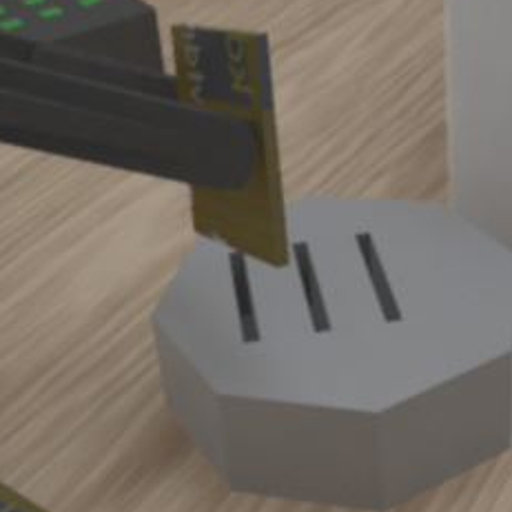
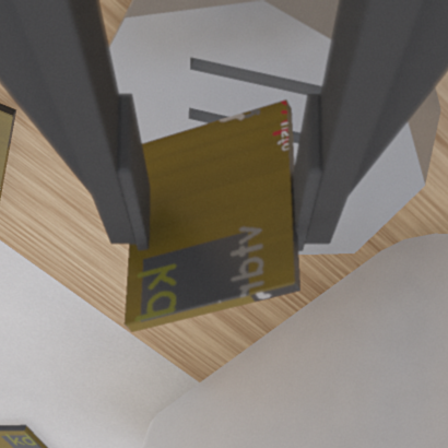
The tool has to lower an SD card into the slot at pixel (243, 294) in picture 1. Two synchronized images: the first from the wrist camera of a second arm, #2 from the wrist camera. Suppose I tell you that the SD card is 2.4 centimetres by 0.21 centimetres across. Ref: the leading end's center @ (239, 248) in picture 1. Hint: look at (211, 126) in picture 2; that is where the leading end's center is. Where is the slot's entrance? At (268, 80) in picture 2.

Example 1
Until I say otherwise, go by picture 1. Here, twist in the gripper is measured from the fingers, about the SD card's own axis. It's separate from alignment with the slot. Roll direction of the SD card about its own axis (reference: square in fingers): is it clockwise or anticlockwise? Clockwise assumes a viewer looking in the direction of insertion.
anticlockwise

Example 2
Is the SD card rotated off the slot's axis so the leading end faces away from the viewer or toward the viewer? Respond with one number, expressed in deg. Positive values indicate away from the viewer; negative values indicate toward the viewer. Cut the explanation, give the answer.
-15

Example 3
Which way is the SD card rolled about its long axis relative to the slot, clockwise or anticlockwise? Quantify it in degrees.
26 degrees anticlockwise

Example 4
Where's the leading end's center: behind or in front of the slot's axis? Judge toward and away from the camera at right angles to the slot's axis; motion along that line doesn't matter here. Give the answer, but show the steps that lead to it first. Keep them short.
Picture 1: leading end at (239, 248), slot at (243, 294)
Picture 2: leading end at (211, 126), slot at (268, 80)
Let g be the gap along the axis, d the offset away from picture 1's camera, and s the offset to the right in picture 1
s ≈ 0.2 mm
In picture 1 it looks 6.6 mm out along the axis: 0.82 g + 0.57 d = 6.6
In picture 2 it looks -5.5 mm across the axis (right is positive): 0.99 d + 0.14 s = -5.5
Solving: g = 11.9 mm, d = -5.6 mm
So: in front

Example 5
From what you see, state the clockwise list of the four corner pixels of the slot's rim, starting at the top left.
(228, 252), (243, 250), (260, 340), (243, 343)

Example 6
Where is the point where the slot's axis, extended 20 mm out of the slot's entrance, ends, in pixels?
(229, 181)

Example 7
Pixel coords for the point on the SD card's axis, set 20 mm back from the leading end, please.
(224, 113)

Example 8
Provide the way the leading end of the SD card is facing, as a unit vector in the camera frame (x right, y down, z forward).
[0.10, 0.97, 0.22]

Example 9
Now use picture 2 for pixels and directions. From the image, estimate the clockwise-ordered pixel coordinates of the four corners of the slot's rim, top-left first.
(190, 56), (348, 91), (346, 104), (190, 69)

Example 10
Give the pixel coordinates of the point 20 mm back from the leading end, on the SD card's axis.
(211, 235)

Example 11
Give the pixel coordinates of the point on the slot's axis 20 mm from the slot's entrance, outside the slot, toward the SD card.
(235, 174)

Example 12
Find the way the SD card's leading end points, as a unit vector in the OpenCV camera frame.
[-0.01, -0.83, 0.56]

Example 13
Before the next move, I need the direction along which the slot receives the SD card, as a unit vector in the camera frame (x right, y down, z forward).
[0.24, -0.78, 0.57]

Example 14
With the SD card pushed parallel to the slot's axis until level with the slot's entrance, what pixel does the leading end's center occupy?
(232, 72)

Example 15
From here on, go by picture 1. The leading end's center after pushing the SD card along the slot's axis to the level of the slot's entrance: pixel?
(247, 315)
